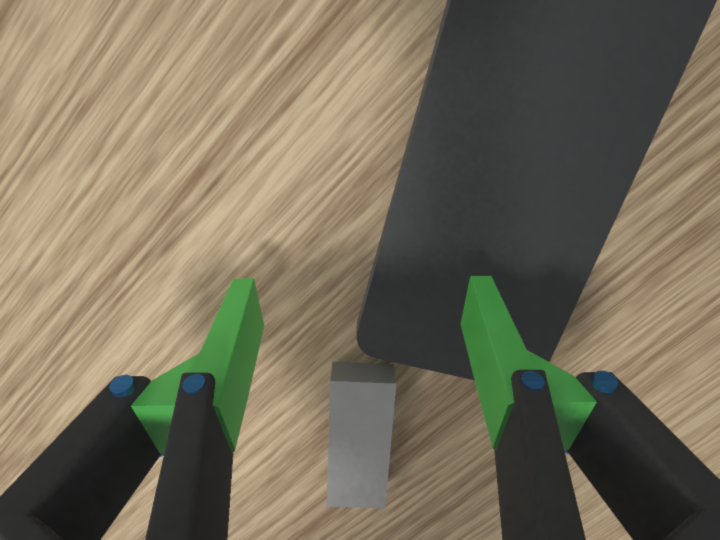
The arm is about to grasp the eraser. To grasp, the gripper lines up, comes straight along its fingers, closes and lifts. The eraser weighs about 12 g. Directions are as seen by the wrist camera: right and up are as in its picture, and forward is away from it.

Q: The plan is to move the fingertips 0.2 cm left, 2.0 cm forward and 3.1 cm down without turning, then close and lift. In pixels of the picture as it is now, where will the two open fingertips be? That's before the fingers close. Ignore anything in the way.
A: (269, 391) and (445, 389)

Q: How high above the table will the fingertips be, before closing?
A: 1.3 cm

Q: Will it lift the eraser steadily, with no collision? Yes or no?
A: Yes

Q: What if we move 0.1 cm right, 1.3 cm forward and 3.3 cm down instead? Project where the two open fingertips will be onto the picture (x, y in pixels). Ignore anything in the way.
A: (272, 403) and (459, 401)
